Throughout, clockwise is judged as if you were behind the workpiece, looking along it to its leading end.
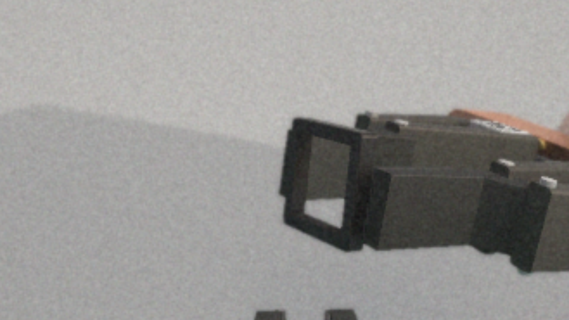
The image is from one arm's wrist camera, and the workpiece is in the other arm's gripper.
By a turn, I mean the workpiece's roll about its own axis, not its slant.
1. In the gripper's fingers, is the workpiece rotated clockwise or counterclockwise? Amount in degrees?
5° clockwise
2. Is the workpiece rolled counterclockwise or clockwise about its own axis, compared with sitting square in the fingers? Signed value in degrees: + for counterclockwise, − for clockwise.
-5
